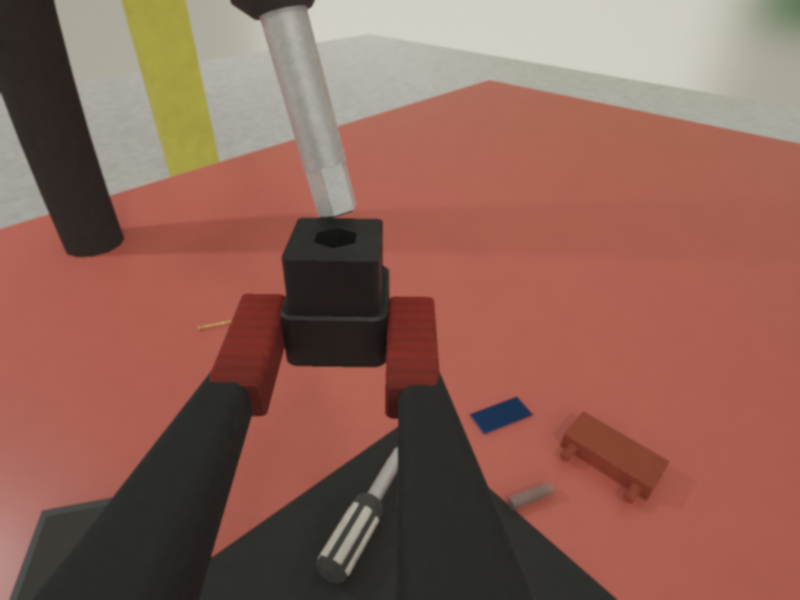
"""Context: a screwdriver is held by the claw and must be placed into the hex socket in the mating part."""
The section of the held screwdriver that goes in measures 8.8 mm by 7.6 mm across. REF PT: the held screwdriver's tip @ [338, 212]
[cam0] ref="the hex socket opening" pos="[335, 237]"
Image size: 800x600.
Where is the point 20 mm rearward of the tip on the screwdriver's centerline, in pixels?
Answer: [311, 113]
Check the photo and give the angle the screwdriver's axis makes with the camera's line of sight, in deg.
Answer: 78
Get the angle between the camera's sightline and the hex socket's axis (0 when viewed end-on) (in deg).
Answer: 64
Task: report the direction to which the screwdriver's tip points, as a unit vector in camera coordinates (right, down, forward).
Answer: [0.22, 0.90, 0.39]
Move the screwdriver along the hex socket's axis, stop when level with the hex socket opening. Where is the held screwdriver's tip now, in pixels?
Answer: [338, 218]
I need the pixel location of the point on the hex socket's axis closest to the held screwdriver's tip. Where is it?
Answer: [335, 232]
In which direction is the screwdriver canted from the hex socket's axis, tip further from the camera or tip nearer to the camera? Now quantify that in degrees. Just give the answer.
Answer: 11° nearer
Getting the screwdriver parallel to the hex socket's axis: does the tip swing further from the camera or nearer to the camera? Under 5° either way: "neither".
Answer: Further
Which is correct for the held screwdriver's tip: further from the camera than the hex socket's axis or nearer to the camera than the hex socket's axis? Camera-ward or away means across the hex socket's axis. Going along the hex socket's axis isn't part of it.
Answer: Further
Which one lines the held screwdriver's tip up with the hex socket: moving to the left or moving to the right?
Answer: Left
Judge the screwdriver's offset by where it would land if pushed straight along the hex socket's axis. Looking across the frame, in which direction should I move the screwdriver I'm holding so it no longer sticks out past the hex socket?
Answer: To the left.
